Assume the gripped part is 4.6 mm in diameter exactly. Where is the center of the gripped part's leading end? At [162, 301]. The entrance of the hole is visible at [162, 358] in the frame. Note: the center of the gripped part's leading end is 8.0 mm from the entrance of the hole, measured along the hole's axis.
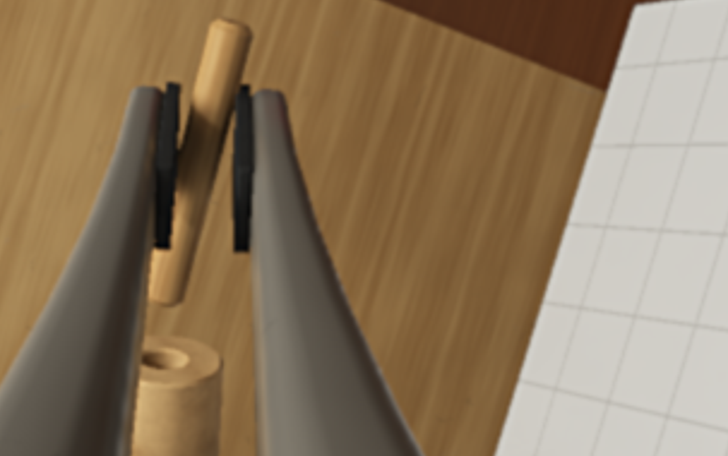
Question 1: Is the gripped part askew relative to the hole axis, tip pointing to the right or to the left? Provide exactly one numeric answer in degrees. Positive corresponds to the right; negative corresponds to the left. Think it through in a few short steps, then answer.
Tip at [162, 301]
30 mm back along its center line: [229, 42]
If it were straight, that would be at [170, 37]
The difference has a component of 58.5 px to the right
At about 9.54 px/mm, that's 58.5 / 9.54 = 6.1 mm
Its rear end leans asin(6.1 / 30) = 12° that way, so its tip points to the left
Answer: -12
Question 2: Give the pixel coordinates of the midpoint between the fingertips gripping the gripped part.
[206, 121]
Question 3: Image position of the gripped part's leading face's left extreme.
[148, 298]
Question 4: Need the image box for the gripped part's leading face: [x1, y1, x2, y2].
[148, 296, 175, 307]
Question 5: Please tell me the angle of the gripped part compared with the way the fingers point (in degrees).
96°
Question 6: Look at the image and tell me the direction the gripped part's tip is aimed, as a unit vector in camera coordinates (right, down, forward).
[-0.22, 0.91, 0.35]
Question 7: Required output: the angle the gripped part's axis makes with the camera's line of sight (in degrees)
70°
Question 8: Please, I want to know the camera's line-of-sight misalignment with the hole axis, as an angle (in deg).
65°
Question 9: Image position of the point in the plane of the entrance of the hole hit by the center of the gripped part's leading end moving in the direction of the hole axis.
[160, 366]
